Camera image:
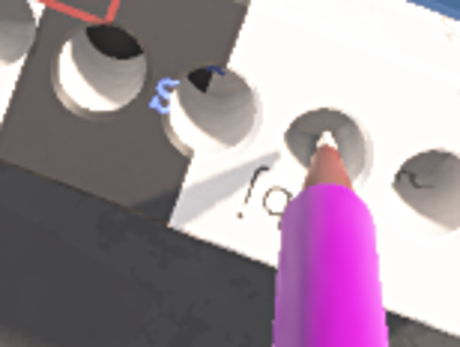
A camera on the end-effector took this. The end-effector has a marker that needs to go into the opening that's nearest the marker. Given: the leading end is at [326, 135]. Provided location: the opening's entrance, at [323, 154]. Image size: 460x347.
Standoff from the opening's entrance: 1.7 mm
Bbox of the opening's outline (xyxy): [279, 111, 367, 198]
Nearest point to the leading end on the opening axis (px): [323, 159]
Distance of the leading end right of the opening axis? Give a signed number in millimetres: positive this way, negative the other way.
0.8
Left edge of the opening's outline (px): [280, 157]
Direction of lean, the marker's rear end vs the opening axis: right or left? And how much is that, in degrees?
Left, 2 degrees
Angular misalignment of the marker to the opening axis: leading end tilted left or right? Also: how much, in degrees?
Right, 2 degrees
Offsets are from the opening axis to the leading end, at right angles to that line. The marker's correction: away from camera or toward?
Away from the camera.
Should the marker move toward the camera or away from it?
away
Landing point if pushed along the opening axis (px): [325, 131]
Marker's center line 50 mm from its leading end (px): [329, 291]
